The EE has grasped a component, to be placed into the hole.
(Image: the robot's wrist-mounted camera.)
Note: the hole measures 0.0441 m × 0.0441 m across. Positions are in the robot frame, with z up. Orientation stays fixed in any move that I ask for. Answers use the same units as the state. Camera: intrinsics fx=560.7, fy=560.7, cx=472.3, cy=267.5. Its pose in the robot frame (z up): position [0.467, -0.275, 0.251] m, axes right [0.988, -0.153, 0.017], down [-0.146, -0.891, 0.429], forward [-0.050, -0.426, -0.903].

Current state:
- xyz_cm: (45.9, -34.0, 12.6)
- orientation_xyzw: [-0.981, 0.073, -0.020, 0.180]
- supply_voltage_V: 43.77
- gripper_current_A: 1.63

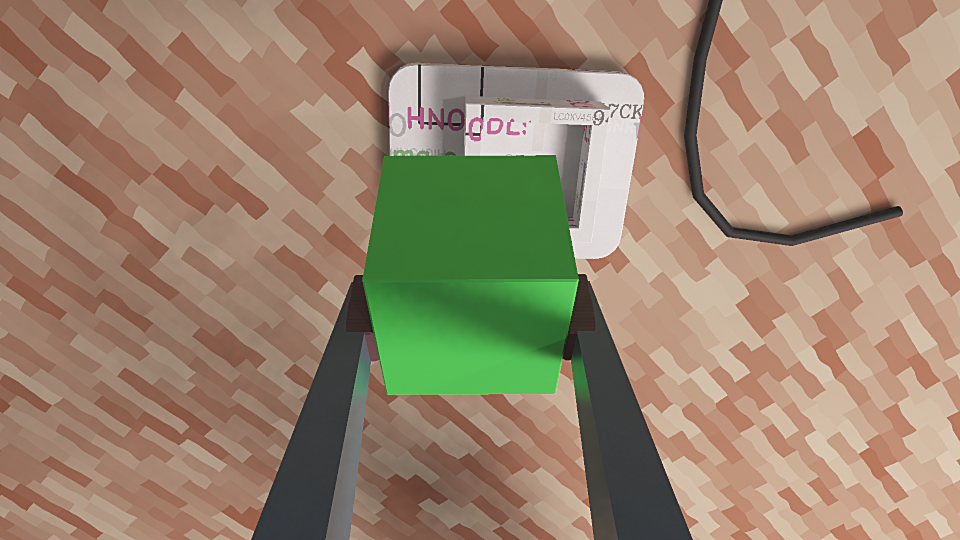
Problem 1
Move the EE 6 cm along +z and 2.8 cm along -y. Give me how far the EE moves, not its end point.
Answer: (0.0, -2.8, 6.0)
